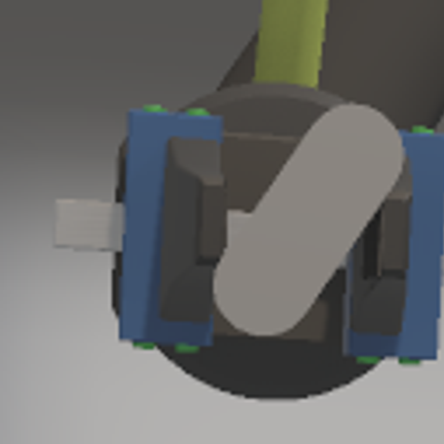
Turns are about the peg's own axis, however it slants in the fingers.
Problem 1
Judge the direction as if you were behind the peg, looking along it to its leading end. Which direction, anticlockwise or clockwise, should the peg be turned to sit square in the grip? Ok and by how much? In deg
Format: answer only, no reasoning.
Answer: Clockwise, 31 degrees
